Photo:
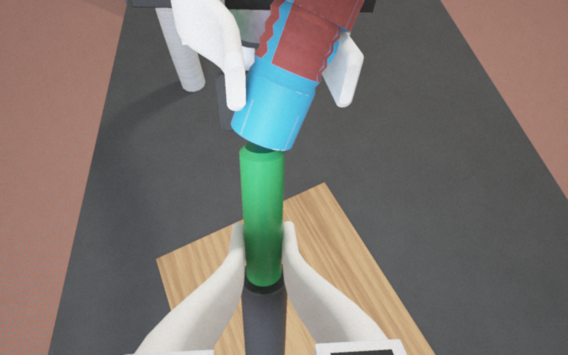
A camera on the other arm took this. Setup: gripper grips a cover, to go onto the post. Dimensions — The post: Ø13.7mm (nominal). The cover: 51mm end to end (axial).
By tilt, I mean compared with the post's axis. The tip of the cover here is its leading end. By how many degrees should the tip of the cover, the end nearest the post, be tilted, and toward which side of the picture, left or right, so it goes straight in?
21° to the right
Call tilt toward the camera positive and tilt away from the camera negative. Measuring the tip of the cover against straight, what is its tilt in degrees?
+4°
